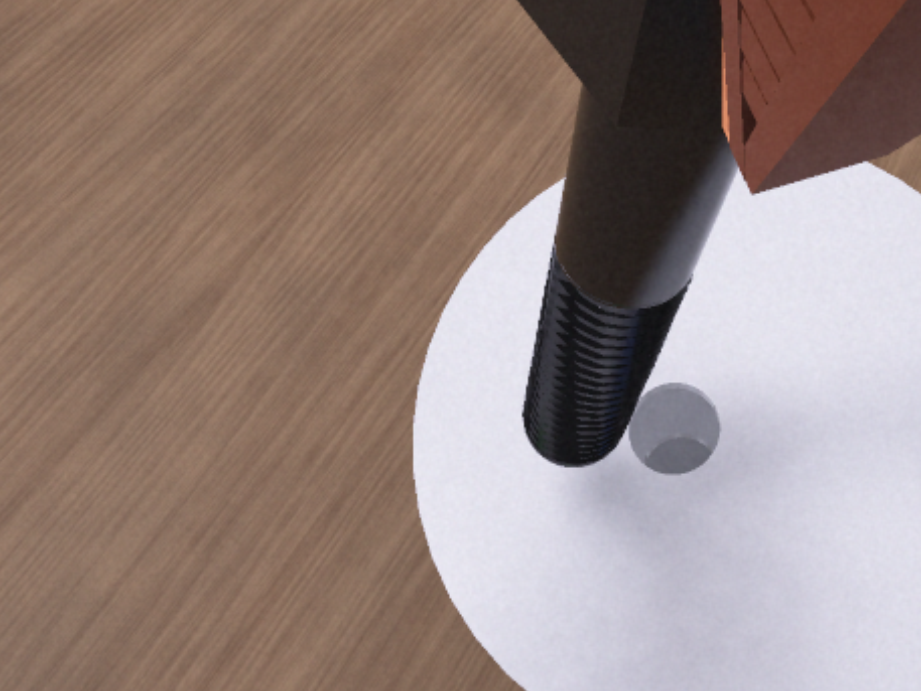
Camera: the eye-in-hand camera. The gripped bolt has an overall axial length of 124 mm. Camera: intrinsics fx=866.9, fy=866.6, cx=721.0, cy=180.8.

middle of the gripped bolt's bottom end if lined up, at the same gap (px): [669, 389]
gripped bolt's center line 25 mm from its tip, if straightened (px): [554, 374]
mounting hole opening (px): [674, 427]
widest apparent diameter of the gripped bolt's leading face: 95 px
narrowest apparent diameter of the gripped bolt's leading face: 91 px
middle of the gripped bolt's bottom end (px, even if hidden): [574, 418]
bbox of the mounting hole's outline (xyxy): [628, 382, 720, 474]
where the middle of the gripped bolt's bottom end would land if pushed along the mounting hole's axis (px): [590, 453]
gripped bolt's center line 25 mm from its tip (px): [591, 363]
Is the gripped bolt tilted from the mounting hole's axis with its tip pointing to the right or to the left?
left
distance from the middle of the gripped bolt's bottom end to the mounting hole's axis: 1.88 cm
